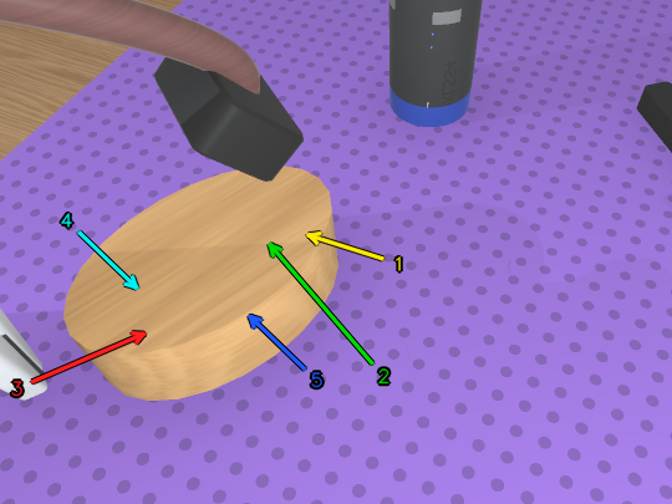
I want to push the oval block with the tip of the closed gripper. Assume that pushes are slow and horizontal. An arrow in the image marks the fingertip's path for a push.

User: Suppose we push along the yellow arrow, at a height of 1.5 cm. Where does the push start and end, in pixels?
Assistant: From (382, 258) to (308, 235)

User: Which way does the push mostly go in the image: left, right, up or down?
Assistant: left

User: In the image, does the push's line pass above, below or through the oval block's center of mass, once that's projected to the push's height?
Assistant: Above it

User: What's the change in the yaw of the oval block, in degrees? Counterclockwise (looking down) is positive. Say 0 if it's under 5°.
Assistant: 16
